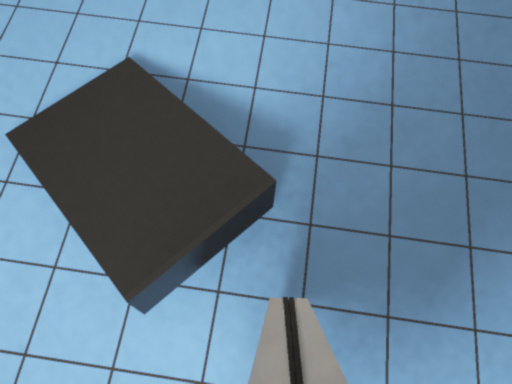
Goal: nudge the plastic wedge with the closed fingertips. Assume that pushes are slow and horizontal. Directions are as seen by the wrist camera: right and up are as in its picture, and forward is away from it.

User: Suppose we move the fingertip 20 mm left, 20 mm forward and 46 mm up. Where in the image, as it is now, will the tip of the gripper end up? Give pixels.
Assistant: (222, 162)

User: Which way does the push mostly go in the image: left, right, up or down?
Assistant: up

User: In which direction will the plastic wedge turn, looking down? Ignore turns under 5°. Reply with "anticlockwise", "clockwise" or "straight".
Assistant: anticlockwise
